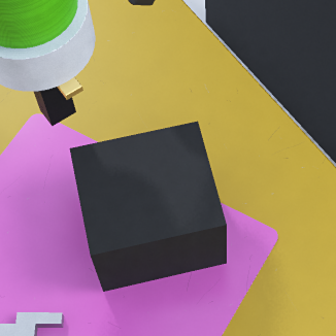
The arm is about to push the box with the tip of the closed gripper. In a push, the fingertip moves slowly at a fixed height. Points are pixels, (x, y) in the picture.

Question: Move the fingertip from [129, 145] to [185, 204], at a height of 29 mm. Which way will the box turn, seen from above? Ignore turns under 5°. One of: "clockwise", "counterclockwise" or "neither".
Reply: clockwise
